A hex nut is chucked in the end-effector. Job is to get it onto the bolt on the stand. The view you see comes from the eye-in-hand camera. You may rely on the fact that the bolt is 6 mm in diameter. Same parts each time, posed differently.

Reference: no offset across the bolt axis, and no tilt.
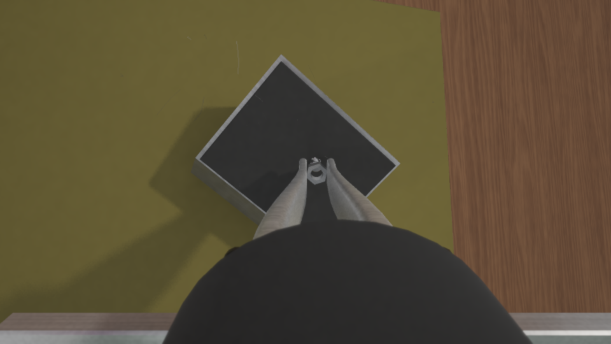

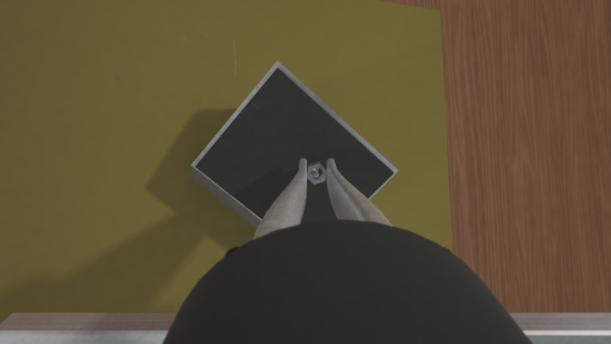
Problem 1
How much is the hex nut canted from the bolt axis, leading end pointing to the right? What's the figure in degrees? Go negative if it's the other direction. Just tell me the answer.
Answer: -1
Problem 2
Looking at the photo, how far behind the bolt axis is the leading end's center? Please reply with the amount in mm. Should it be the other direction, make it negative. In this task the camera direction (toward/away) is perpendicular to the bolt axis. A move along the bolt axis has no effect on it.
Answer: -3.4
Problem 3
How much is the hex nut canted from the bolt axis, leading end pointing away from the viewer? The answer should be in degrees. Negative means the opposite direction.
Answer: 3
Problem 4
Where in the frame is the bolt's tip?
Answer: (313,175)

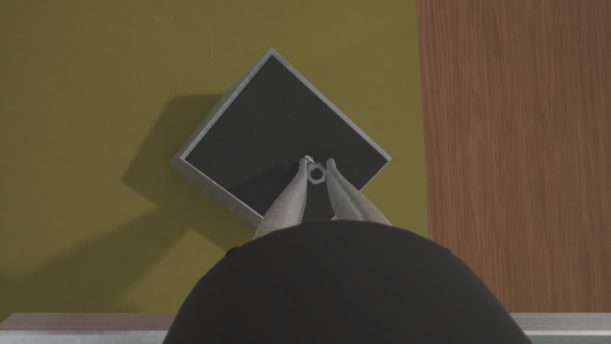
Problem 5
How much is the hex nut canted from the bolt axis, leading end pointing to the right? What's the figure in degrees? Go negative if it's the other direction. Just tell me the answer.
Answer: 6
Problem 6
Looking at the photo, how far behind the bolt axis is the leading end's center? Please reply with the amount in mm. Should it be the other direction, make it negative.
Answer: 2.9
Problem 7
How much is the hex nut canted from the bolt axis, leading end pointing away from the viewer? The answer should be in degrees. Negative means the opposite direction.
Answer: 9
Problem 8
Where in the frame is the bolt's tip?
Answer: (310,166)

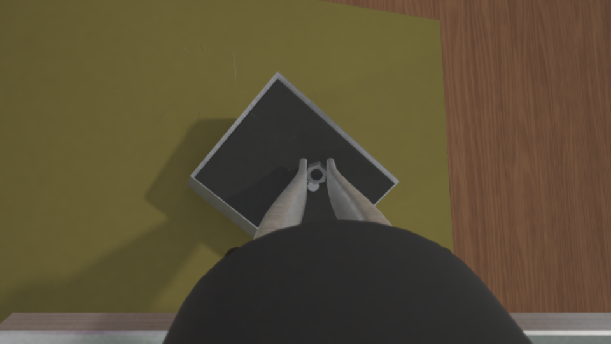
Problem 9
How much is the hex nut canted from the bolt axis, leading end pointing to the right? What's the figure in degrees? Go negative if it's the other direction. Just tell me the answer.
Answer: 4
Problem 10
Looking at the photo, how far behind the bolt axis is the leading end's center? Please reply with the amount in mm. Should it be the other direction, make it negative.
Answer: -8.5
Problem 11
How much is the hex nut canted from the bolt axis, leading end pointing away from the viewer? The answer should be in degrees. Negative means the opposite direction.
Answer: -5
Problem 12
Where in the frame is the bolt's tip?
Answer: (313,186)

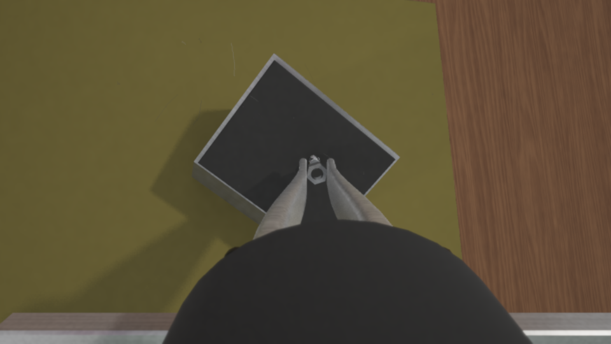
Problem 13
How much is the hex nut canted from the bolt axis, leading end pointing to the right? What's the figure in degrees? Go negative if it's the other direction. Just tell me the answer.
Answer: -3
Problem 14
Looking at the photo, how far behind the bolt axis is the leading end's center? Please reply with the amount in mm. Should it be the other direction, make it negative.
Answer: 1.7
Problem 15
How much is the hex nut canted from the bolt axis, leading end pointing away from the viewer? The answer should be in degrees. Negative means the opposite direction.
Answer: 2
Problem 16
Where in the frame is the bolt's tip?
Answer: (314,164)

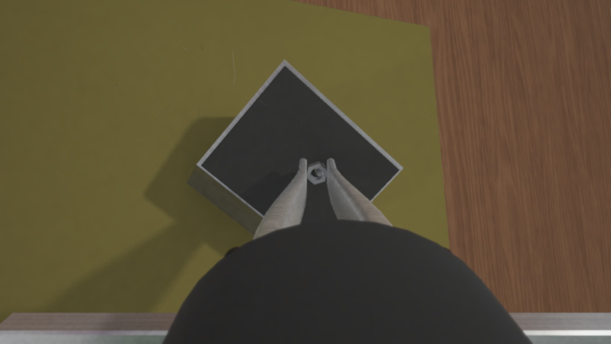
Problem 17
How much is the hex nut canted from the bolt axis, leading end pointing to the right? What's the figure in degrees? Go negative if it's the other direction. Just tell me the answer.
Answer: 2
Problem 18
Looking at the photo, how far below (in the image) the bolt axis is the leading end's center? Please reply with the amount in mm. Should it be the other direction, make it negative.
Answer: -1.4
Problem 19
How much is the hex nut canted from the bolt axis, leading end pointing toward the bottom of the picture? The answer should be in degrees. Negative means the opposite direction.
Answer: -3
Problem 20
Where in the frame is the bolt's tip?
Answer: (320,171)

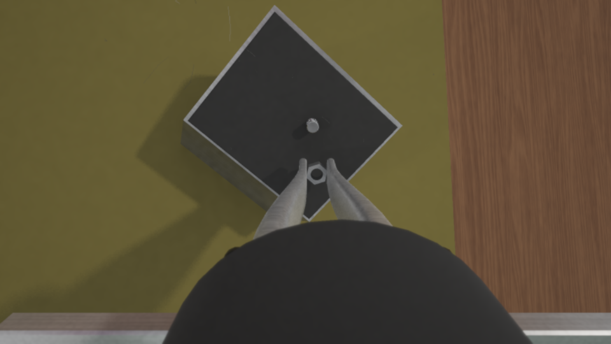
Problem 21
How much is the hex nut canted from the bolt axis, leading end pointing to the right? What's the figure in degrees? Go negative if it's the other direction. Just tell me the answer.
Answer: 0
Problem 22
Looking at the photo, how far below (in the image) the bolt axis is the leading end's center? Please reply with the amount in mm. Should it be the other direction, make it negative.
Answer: 22.6
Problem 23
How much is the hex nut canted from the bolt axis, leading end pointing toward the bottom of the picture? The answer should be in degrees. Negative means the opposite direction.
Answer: 0
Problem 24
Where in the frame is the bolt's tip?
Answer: (312,127)

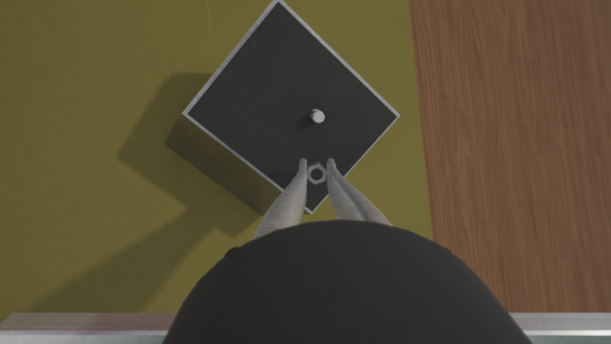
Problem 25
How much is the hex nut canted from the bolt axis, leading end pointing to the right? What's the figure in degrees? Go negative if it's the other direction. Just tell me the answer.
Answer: 8
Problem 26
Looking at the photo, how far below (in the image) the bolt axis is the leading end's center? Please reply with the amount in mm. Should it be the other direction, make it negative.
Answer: 27.3
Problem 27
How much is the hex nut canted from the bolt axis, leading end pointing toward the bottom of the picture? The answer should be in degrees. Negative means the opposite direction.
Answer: 0
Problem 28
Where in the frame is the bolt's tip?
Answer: (319,117)
